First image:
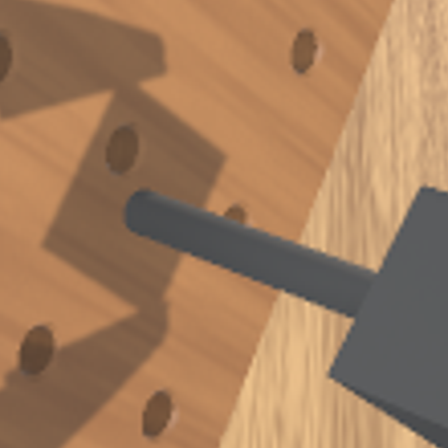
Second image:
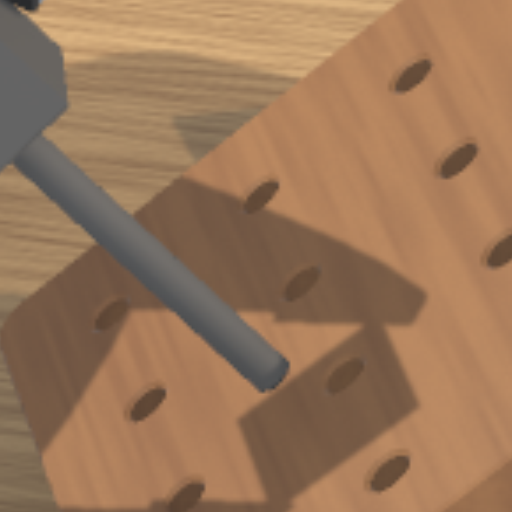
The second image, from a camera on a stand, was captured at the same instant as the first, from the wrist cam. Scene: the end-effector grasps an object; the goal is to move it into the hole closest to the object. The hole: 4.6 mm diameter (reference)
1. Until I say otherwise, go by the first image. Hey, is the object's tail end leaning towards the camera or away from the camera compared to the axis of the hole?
towards

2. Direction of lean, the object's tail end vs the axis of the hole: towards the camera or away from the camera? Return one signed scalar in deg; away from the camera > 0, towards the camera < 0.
-11

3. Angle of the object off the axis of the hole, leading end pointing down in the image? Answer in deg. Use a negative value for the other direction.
-3

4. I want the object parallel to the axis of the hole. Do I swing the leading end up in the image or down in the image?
down

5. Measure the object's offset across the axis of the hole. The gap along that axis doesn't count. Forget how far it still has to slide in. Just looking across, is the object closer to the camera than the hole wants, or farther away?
closer

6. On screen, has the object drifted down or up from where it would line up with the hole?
Down
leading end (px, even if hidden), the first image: (138,210)
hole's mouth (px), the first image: (126,151)
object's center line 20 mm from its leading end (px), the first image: (281,264)
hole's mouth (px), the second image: (342,373)
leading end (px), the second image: (277,379)
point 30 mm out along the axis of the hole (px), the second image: (159,176)
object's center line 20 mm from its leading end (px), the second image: (135,248)
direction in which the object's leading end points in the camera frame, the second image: [0.73, 0.62, 0.28]
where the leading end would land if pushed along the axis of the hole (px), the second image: (301,405)
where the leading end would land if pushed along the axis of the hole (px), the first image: (105,201)

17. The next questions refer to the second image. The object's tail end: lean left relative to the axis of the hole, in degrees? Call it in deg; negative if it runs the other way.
+4

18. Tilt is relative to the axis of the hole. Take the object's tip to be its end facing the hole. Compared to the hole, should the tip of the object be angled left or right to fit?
Left.
